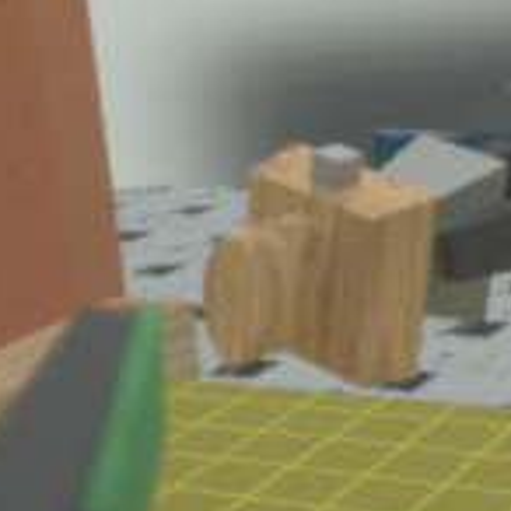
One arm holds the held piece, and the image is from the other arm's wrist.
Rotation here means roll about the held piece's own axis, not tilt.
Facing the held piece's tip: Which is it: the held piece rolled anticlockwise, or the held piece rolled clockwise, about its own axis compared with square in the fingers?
Clockwise
